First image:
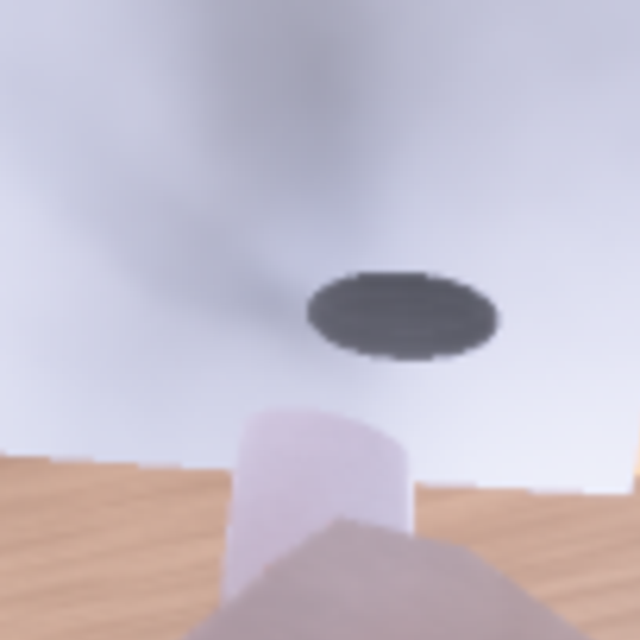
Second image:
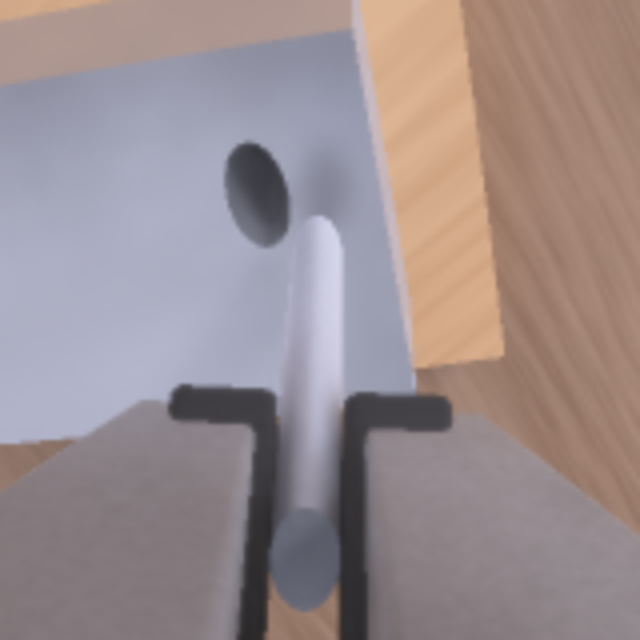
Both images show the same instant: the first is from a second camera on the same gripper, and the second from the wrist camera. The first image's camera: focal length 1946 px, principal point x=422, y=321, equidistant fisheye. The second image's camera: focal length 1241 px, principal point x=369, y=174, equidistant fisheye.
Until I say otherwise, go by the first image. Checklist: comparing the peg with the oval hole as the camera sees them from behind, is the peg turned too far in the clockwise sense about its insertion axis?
Yes
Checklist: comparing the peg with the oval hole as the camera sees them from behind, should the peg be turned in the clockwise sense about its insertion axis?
No
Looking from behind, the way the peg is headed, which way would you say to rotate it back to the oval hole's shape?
Counterclockwise.
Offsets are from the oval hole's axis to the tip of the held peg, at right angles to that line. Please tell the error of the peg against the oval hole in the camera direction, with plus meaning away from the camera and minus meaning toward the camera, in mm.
+3.9 mm
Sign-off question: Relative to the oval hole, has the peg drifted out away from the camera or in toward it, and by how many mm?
Out away from the camera, 3.9 mm
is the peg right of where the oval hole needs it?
no
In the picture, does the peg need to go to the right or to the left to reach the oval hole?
It needs to go to the right.
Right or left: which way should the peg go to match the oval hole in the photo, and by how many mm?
Right, 3.5 mm
